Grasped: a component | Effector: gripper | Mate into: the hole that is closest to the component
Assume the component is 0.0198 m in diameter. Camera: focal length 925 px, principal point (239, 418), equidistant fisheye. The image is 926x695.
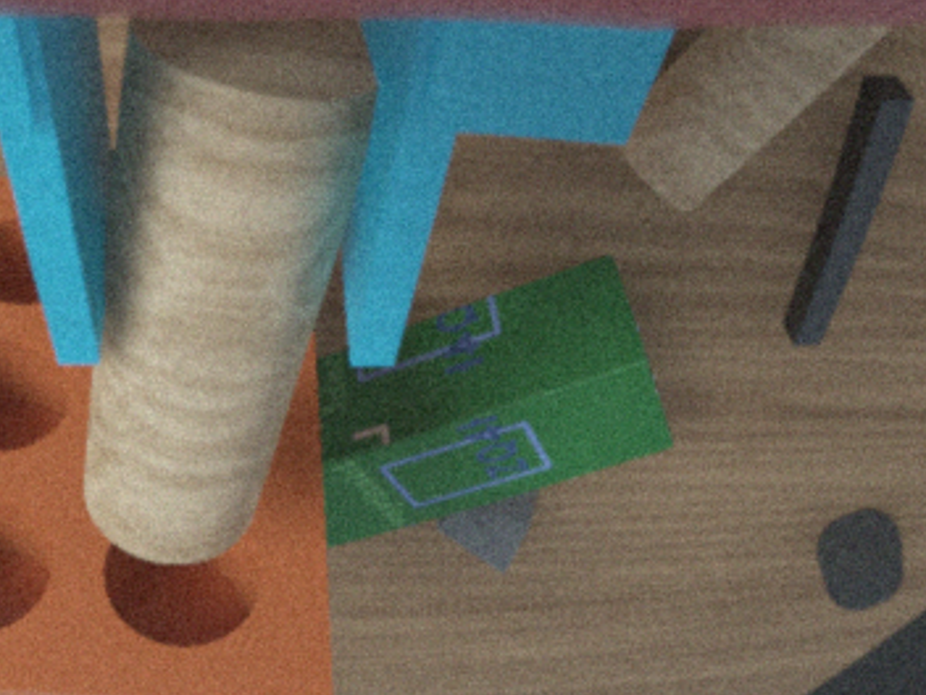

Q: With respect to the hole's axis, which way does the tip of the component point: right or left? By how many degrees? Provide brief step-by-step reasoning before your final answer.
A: Tip at (170, 490)
50 mm back along its center line: (249, 101)
If it were straight, that would be at (188, 138)
The difference has a component of 58.8 px right
At about 13.46 px/mm, that's 58.8 / 13.46 = 4.4 mm
Its back end leans asin(4.4 / 50) = 5° that way, so its tip points left
Final answer: 5 degrees left
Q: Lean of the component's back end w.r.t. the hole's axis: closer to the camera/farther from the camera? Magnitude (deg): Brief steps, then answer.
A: Tip at (170, 490)
50 mm back along its center line: (249, 101)
If it were straight, that would be at (188, 138)
The difference has a component of 47.2 px farther from the camera
At about 7.94 px/mm, that's 47.2 / 7.94 = 5.9 mm
Its back end leans asin(5.9 / 50) = 7° that way, so its tip points closer to the camera
Final answer: 7 degrees farther
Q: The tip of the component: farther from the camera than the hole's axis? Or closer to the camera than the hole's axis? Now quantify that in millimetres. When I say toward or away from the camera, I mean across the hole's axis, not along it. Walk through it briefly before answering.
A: Tip at (170, 490), hole at (183, 572)
Gap along the axis ≈ 16.7 mm
Pushed straight in, it lands at (168, 554)
Its miss has a component of 16.9 px farther from the camera
Scale that way ≈ 6.96 px/mm
Offset = 16.9 / 6.96 = 2.4 mm
Final answer: 2.4 mm farther
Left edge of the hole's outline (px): (103, 567)
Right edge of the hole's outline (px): (262, 576)
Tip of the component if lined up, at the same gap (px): (187, 509)
